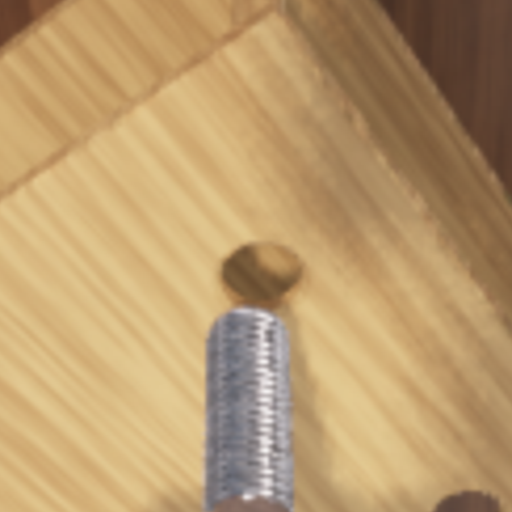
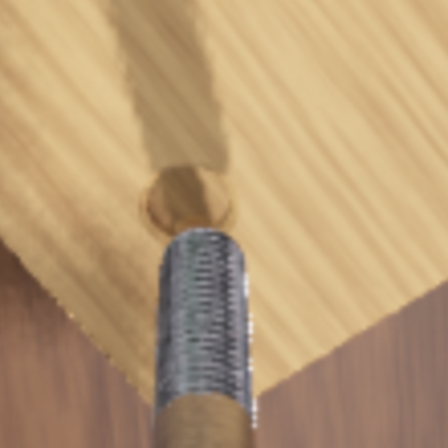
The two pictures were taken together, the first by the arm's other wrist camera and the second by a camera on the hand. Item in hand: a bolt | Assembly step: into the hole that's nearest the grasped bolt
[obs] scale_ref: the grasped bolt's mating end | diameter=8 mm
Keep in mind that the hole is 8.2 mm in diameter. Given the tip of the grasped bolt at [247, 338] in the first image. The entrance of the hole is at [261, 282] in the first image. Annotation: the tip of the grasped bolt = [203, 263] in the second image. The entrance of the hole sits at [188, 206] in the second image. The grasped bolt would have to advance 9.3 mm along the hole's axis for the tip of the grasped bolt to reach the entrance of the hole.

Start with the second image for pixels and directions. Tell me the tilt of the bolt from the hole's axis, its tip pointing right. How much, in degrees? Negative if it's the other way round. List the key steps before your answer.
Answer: Tip at [203, 263]
20 mm back along its center line: [203, 396]
If it were straight, that would be at [203, 396]
The difference has a component of 0.2 px right
At about 12.75 px/mm, that's 0.2 / 12.75 = 0.0 mm
Its back end leans asin(0.0 / 20) = 0° that way
Answer: 0
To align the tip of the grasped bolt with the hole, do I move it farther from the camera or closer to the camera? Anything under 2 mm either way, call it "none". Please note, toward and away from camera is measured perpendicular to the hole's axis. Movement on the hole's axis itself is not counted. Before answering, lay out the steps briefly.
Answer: The second image: tip at [203, 263], hole at [188, 206]
The first image: tip at [247, 338], hole at [261, 282]
Let g be the gap along the axis, d the offset away from the second image's camera, and s the offset to the right in the second image
s ≈ 1.4 mm
In the second image it looks 5.0 mm out along the axis: 0.48 g + 0.88 d - 0.01 s = 5.0
In the first image it looks 5.1 mm out along the axis: 0.6 g - 0.8 d - 0.03 s = 5.1
Solving: g = 9.4 mm, d = 0.6 mm
Answer: none
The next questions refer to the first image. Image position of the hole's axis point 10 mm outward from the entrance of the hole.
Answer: [262, 348]
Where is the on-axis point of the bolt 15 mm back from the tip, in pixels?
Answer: [248, 447]
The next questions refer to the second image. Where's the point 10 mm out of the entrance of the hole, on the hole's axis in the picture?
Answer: [187, 261]
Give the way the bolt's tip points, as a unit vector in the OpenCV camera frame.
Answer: [0.00, -0.36, 0.93]
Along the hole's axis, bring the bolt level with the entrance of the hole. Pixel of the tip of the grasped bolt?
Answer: [203, 212]
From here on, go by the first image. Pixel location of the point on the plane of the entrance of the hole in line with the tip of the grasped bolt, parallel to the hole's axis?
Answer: [247, 277]
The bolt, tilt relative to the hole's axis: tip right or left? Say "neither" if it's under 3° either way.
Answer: neither
